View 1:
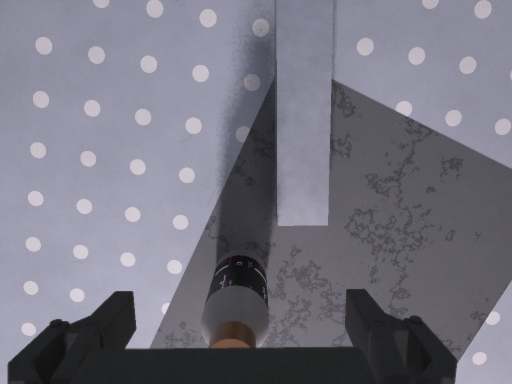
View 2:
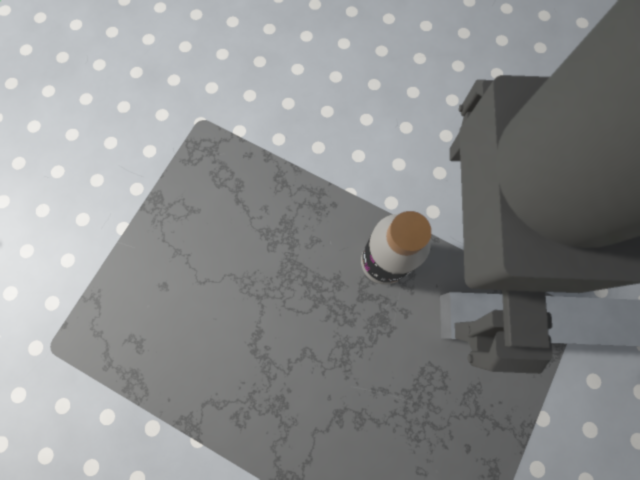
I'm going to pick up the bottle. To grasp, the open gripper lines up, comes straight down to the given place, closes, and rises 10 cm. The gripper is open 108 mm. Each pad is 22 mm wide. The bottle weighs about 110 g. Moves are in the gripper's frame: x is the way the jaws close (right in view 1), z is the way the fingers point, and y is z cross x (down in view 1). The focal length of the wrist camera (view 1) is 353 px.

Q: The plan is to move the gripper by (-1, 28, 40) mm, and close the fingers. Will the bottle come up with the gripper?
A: Yes.

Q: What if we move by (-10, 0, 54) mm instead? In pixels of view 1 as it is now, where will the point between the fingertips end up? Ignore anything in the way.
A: (228, 268)

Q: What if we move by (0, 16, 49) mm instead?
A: (244, 294)
